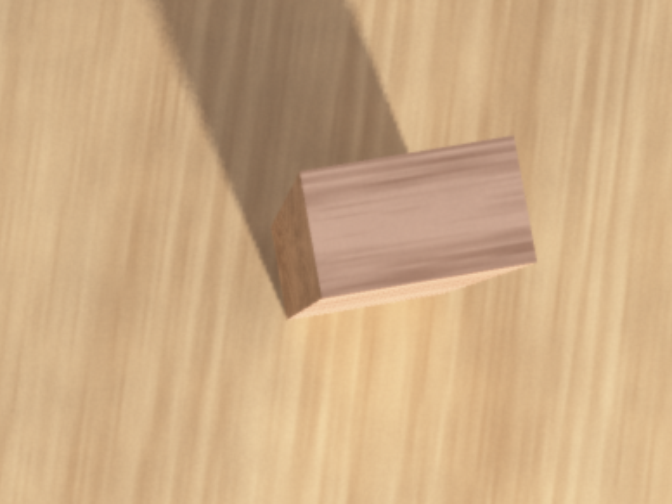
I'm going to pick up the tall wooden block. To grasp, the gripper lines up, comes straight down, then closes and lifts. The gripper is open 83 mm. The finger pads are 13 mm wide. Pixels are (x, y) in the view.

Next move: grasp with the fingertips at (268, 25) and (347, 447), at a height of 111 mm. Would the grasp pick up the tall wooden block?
No
